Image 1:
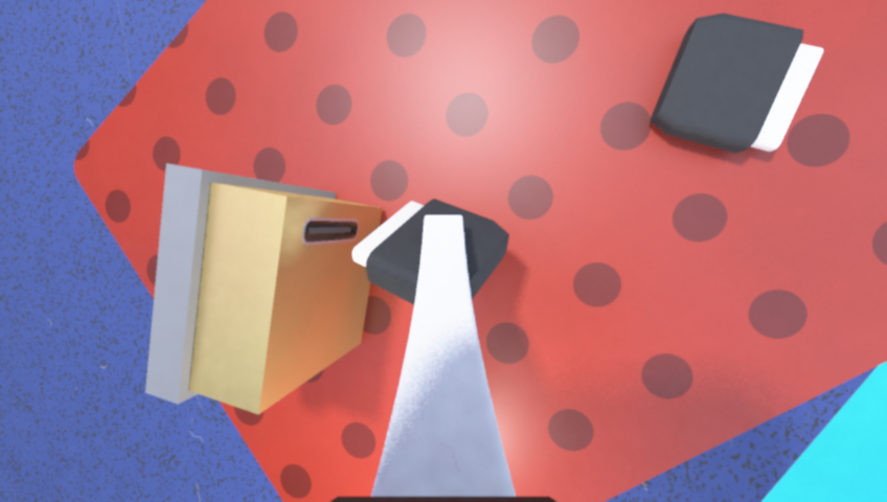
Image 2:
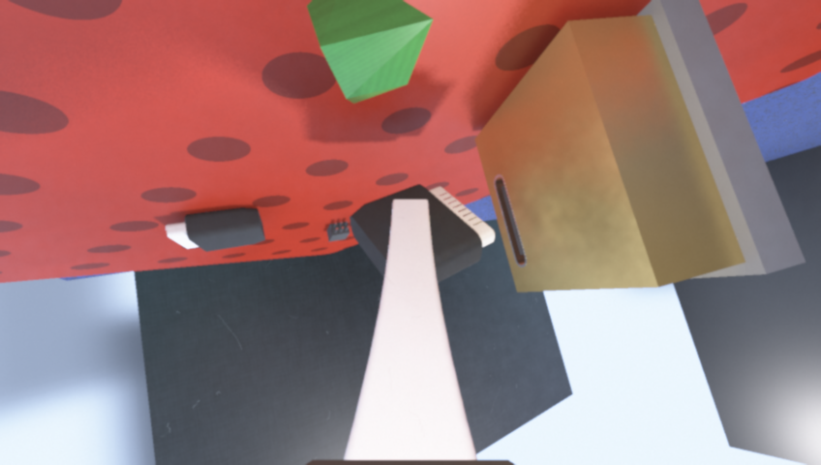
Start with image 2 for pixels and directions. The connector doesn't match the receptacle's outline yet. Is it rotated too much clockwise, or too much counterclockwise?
It's rotated too much counterclockwise.
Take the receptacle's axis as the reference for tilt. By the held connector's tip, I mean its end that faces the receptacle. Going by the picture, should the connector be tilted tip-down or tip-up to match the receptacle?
tip-down
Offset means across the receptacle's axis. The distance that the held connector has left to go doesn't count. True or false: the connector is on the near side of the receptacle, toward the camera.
False
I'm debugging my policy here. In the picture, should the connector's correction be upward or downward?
Downward
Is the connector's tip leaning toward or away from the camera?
It's leaning away from the camera.
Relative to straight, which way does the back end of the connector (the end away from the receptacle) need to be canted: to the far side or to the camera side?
Far side
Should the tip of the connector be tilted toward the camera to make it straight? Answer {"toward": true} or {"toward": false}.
{"toward": true}
